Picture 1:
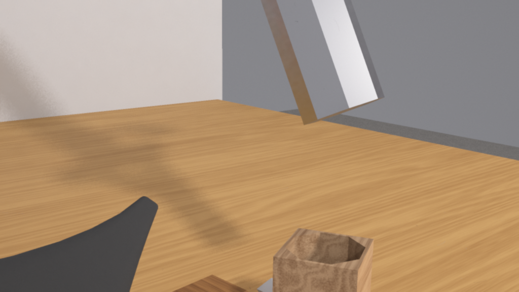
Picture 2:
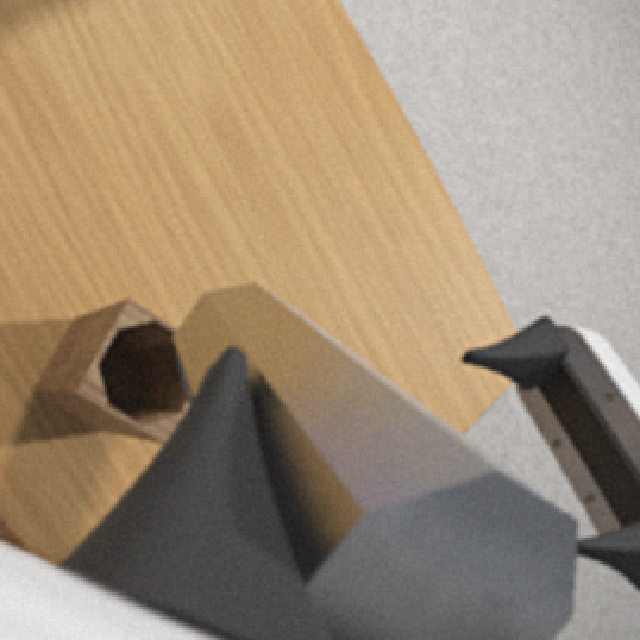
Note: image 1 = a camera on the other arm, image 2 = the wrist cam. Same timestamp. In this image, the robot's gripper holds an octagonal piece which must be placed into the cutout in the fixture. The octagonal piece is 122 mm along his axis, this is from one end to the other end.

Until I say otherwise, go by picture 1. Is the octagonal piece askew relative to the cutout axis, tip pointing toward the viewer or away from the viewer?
toward

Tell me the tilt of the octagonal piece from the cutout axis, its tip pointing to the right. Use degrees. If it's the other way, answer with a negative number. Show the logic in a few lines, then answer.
Tip at [344, 111]
30 mm back along its center line: [321, 44]
If it were straight, that would be at [347, 39]
The difference has a component of 26.4 px to the left
At about 2.39 px/mm, that's 26.4 / 2.39 = 11.0 mm
Its back end leans asin(11.0 / 30) = 22° that way, so its tip points to the right
Answer: 22
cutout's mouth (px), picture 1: [325, 247]
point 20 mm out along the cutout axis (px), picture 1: [327, 205]
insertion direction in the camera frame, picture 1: [-0.01, 0.97, 0.24]
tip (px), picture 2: [240, 348]
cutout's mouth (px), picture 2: [149, 372]
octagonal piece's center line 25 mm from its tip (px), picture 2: [259, 375]
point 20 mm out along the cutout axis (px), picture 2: [170, 371]
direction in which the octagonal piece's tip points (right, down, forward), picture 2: [-0.14, -0.02, 0.99]
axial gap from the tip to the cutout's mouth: 63.2 mm
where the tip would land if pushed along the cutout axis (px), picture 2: [156, 358]
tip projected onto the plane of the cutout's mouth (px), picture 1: [337, 249]
